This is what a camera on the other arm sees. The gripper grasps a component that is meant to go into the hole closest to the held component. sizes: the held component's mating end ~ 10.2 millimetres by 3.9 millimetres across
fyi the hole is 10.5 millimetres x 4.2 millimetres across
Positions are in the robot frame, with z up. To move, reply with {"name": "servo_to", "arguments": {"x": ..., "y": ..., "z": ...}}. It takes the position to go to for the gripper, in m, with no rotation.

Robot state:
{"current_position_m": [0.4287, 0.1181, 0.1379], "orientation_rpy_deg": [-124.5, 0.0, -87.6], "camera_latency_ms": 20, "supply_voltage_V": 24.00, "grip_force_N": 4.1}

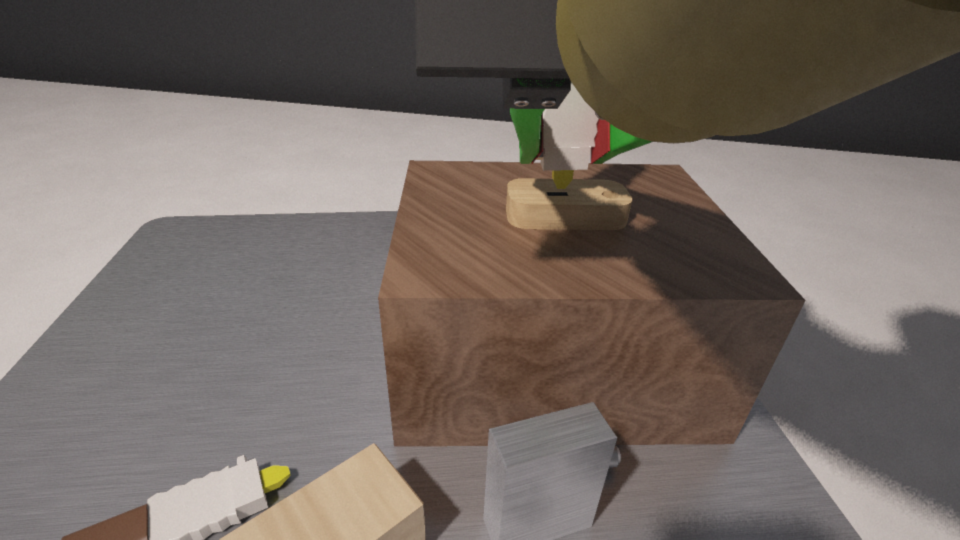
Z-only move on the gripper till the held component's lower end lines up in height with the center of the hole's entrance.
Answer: {"name": "servo_to", "arguments": {"x": 0.4287, "y": 0.1181, "z": 0.1354}}
